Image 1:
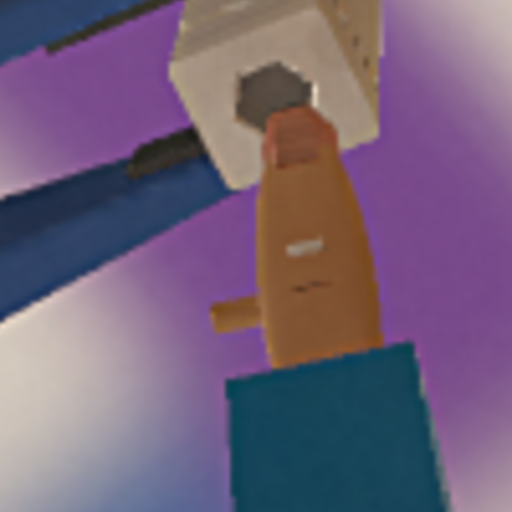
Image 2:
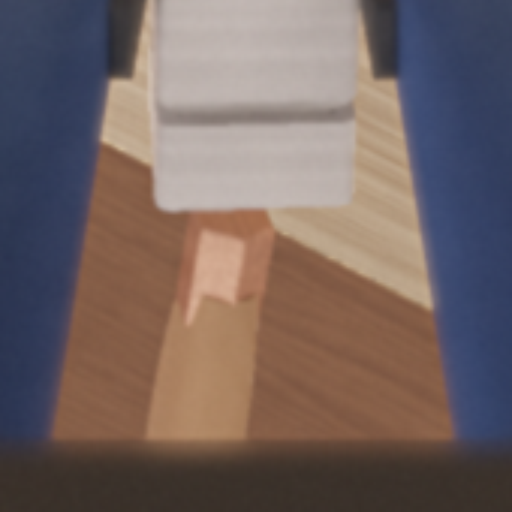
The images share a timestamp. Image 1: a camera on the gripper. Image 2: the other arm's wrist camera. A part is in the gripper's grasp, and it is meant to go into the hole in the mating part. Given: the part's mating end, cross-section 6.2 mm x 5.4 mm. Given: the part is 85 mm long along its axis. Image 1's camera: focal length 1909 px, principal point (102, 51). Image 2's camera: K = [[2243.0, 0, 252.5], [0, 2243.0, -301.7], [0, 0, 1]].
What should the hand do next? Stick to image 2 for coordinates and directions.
Tilt the part's tail end 7° right and 3° to the near side, pivoting on its tip. Twist it 11° counterclockwise, as seen from its tail end. Shift the part 1 mm right and 2 mm to the near side. Then guide it straight in.
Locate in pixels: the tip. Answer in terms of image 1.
(298, 134)
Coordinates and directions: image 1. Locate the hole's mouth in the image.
(273, 101)
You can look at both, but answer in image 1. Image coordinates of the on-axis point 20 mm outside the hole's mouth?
(259, 220)
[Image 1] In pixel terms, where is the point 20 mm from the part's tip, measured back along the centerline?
(317, 283)
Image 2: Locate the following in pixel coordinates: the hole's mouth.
(247, 151)
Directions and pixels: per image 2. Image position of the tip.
(233, 214)
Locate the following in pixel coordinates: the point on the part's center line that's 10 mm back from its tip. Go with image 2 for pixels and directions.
(213, 328)
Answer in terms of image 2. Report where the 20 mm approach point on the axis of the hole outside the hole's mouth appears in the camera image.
(243, 395)
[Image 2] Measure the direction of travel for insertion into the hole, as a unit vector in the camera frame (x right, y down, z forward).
[0.02, -0.94, -0.33]
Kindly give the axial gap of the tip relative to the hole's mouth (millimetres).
6
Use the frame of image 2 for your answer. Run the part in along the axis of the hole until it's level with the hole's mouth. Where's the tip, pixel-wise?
(234, 135)
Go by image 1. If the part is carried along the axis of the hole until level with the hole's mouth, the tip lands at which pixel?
(301, 99)
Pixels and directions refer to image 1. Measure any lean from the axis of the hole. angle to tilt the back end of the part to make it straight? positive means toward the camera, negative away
+4°
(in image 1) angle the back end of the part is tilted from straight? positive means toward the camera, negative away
-4°
